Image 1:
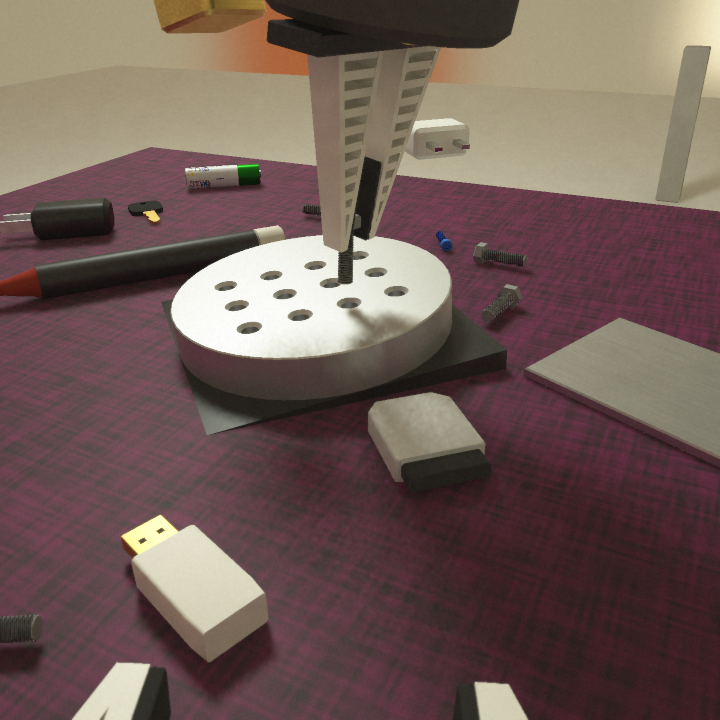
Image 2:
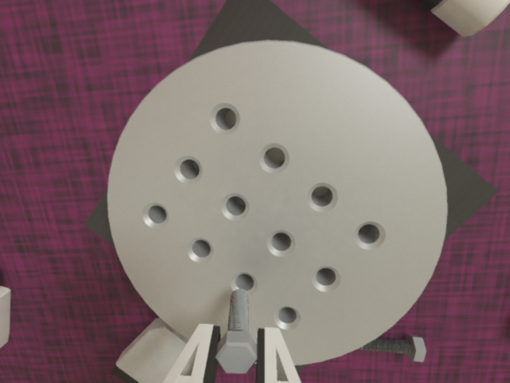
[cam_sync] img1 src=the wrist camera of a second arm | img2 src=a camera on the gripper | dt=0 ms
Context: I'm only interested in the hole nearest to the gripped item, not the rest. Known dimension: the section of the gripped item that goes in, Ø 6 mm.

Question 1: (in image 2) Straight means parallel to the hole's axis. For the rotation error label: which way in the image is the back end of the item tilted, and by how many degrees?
Right, 8.7°
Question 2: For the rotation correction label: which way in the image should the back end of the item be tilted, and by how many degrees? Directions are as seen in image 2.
Left, 8.7°
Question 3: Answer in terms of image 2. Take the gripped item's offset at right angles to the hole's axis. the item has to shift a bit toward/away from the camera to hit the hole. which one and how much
away, 0.9 mm
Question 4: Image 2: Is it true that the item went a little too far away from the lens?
No
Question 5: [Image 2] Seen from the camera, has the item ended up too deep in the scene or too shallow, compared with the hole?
Too shallow
